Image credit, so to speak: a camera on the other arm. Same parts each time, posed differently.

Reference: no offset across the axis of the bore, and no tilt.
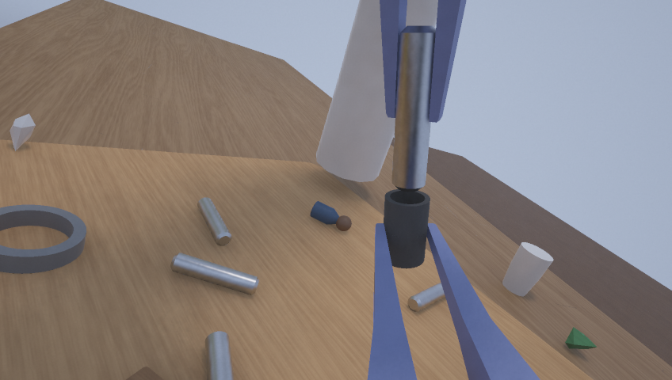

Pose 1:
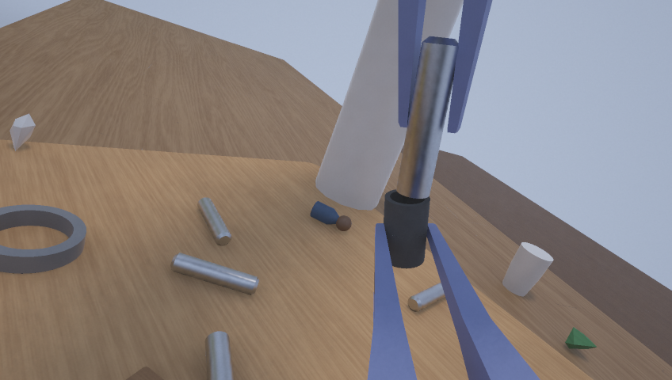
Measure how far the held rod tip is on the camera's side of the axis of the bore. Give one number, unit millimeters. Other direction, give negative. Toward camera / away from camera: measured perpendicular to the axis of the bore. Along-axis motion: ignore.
+0.8

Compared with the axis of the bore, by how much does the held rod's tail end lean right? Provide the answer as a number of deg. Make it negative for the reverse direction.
+6
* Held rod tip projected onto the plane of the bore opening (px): (411, 198)

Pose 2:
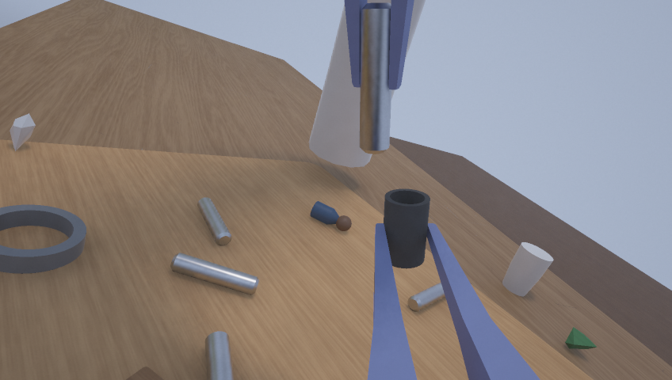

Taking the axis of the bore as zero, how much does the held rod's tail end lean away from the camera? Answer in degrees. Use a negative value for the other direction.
-1

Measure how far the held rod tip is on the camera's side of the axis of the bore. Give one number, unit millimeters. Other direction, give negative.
-18.3

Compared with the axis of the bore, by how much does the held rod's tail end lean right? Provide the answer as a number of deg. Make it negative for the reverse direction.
0
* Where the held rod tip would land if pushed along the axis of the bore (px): (373, 177)

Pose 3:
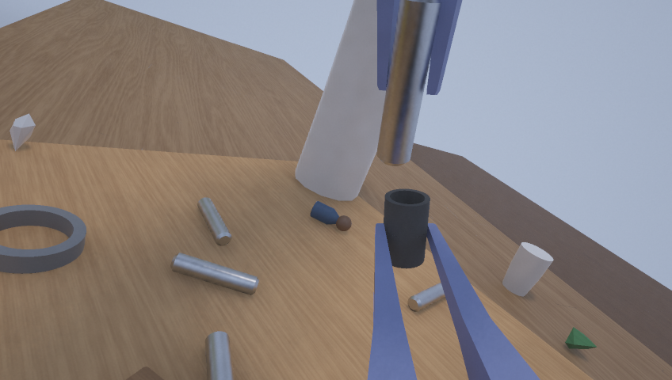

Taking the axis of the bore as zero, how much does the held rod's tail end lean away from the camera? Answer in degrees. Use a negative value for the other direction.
-9

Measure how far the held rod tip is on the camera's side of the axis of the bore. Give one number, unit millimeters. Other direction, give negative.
-0.6

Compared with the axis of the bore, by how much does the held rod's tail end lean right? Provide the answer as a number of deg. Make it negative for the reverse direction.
+6
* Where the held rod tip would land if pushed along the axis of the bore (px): (390, 195)

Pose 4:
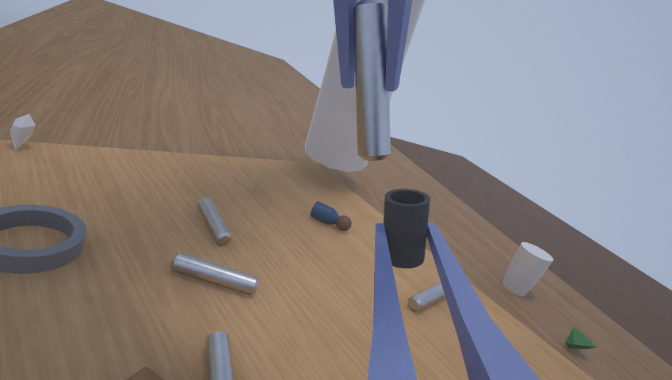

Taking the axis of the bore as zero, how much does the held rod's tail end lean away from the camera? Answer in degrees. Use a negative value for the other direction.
+10

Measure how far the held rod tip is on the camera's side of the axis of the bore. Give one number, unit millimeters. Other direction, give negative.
-4.5

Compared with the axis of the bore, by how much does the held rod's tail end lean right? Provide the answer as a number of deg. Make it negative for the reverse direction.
-4
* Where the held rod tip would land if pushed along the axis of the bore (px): (373, 190)

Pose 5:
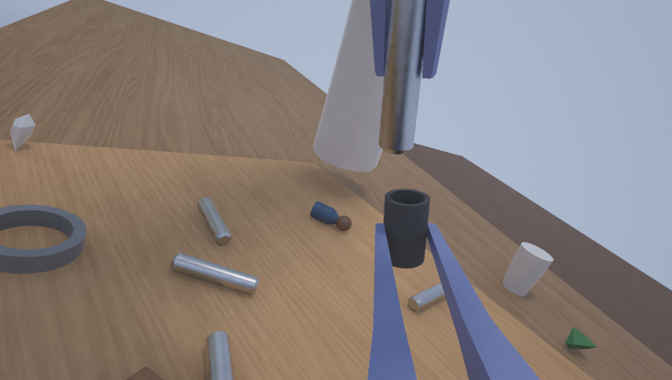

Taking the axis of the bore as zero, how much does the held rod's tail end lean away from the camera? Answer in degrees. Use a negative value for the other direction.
-1

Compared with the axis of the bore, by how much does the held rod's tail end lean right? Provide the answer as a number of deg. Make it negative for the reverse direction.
+2
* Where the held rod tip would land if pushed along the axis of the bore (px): (392, 197)

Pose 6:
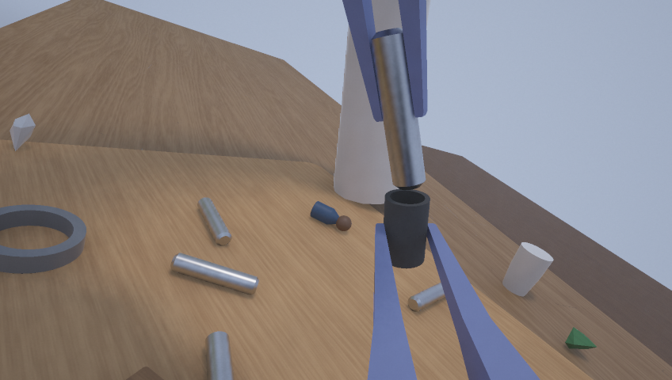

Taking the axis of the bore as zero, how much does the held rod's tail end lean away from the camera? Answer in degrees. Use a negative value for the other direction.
+3

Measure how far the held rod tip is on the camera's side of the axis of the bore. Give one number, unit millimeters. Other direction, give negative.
-1.7

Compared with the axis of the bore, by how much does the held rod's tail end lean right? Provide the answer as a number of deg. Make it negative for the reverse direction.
-11
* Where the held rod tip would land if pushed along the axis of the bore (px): (409, 195)

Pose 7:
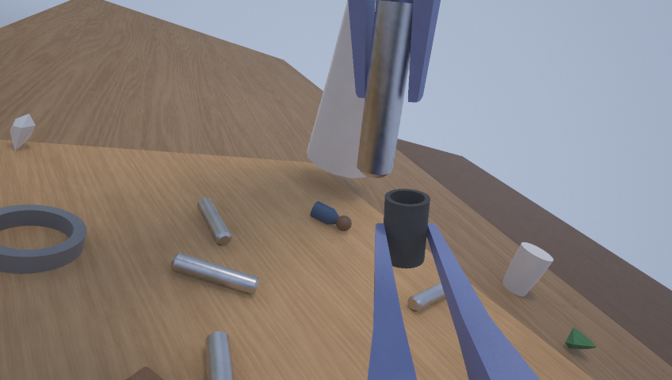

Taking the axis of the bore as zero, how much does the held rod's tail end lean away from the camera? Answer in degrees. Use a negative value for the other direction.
-2

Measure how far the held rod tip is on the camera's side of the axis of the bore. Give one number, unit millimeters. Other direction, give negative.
+8.8

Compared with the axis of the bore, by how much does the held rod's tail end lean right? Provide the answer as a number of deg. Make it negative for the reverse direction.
+5
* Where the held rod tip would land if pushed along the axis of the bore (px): (372, 205)
